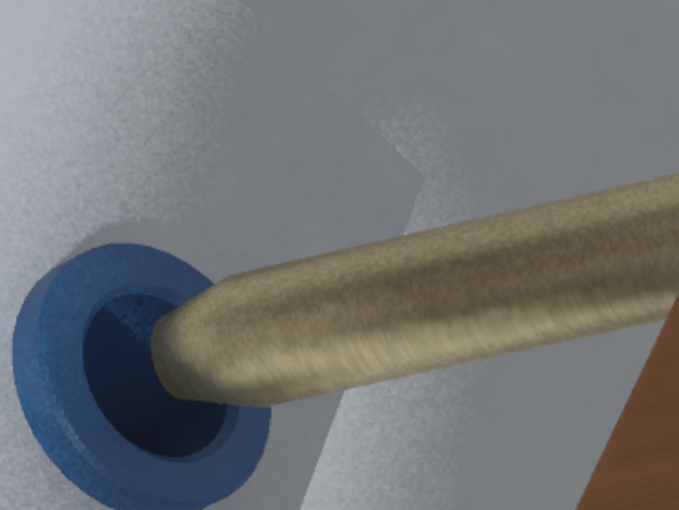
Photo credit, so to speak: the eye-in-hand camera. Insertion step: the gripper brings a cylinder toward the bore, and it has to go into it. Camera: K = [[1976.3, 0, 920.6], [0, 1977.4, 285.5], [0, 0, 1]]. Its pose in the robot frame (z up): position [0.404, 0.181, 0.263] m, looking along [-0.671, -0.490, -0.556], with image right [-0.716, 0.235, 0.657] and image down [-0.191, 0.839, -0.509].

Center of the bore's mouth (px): (163, 371)
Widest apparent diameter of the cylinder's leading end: 84 px
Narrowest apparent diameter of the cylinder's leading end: 43 px
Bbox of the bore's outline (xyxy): [89, 291, 233, 454]
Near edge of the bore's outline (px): (103, 402)
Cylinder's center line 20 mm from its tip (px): (427, 300)
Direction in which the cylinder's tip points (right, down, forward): [-0.97, 0.21, 0.14]
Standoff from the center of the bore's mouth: 1.2 mm
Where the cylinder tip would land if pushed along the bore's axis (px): (163, 362)
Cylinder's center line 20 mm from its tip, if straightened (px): (369, 260)
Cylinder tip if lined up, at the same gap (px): (174, 366)

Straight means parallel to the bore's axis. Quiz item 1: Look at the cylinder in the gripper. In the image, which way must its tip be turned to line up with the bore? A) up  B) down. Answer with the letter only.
B

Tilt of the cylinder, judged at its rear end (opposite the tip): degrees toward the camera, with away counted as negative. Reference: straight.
-15°

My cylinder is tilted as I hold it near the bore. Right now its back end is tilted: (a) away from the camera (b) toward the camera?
a

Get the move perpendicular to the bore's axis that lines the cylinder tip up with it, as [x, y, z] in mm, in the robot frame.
[0.0, 0.7, -0.1]

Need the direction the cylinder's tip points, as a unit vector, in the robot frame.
[0.56, -0.12, -0.82]

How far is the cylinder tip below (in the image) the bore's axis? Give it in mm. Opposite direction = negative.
-0.6
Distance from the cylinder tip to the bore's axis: 0.7 mm
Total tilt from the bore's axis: 20 degrees
